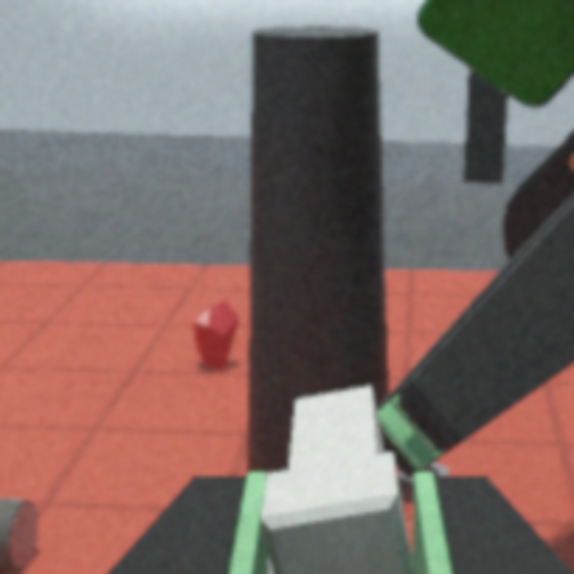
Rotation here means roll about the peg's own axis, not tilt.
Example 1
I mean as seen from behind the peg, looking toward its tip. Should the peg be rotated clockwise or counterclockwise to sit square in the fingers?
Clockwise

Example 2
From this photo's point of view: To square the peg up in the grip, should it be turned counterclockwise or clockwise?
Clockwise

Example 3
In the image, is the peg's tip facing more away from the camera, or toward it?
Away

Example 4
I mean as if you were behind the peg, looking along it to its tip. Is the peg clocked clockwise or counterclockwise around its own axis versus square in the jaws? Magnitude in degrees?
Counterclockwise, 10.9°

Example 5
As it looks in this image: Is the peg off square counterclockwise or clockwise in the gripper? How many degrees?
Counterclockwise, 10.9°
